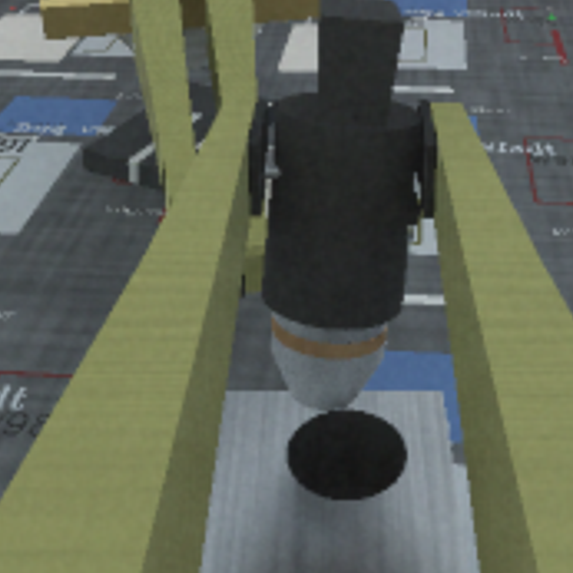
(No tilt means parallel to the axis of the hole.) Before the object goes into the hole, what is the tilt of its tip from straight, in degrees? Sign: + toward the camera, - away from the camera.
+11°
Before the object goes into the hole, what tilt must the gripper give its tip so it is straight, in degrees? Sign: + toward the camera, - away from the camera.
-11°
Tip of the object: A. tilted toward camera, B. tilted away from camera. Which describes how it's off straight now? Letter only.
A
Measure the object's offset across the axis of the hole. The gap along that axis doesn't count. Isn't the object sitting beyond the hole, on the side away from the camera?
Yes
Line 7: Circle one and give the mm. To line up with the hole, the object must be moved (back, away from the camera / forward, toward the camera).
Forward, toward the camera, 4.3 mm
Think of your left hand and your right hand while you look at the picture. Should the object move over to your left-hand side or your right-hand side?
It should move over to the right-hand side.
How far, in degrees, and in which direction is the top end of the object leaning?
5° to the right
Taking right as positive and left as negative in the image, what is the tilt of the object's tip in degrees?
-5°
